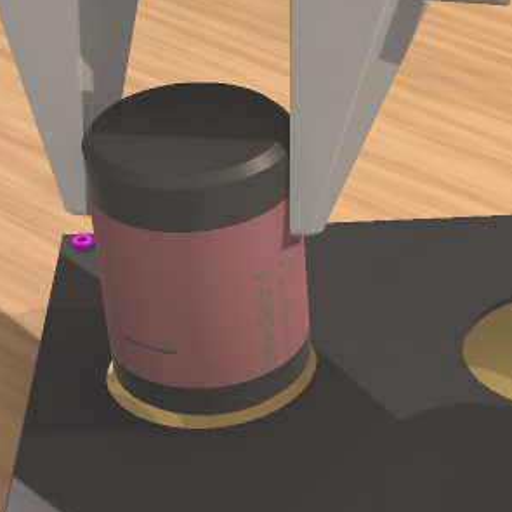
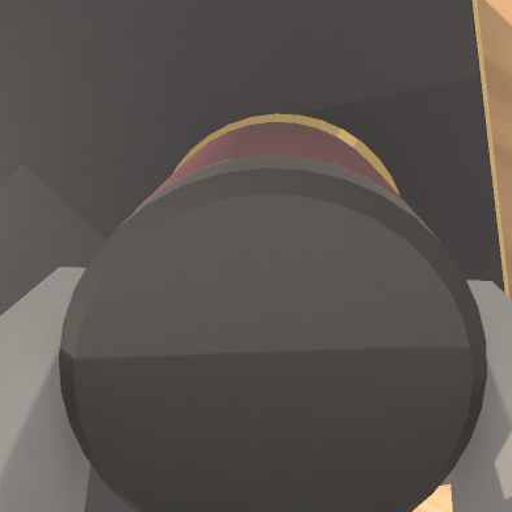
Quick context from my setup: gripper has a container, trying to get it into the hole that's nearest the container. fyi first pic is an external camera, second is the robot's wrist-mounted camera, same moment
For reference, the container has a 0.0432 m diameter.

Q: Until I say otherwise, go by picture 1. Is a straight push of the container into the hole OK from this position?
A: Yes. It's lined up and straight, so push it straight in.

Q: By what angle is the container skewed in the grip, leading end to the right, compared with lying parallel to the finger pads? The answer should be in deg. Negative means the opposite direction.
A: 0
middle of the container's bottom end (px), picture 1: [213, 361]
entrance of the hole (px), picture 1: [211, 363]
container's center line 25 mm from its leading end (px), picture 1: [203, 266]
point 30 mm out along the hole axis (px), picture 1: [199, 249]
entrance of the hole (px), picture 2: [281, 246]
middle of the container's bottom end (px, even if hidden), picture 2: [278, 245]
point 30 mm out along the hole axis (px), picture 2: [280, 299]
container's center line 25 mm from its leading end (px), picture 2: [276, 287]
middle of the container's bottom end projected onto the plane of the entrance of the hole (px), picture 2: [278, 243]
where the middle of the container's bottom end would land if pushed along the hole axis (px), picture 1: [213, 365]

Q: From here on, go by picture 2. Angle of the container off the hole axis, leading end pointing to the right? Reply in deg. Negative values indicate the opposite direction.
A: 0
